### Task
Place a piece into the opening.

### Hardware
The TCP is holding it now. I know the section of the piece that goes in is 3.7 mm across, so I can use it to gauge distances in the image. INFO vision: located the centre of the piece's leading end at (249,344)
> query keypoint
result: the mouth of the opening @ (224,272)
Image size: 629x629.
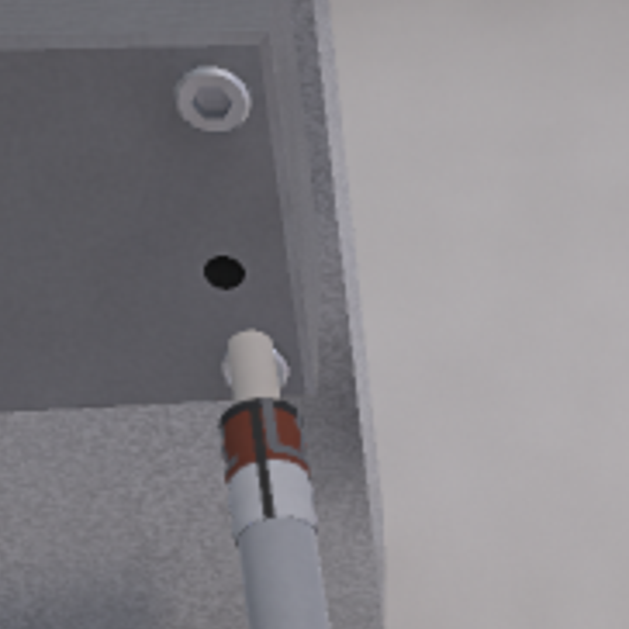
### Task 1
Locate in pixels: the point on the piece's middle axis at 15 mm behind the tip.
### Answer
(269,487)
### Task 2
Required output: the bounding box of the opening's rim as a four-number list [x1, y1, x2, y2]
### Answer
[203, 255, 245, 289]
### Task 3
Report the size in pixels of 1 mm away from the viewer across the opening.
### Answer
8.6
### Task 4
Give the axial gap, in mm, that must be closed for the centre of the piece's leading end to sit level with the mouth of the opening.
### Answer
28 mm
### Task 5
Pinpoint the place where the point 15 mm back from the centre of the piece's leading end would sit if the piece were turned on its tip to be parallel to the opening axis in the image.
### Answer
(240,456)
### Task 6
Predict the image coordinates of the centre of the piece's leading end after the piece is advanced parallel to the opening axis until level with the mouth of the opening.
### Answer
(262,175)
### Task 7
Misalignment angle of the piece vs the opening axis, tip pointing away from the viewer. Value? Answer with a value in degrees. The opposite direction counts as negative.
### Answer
-13
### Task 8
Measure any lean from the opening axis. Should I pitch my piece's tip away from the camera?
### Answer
Yes.
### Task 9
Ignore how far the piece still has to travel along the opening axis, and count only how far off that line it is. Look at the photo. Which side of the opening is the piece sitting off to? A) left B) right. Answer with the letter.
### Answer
B
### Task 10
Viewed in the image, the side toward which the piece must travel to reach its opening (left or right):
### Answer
Left
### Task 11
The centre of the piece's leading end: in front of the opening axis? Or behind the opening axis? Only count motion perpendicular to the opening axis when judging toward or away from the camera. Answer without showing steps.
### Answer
in front
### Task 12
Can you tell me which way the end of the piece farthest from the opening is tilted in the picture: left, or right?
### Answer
Right
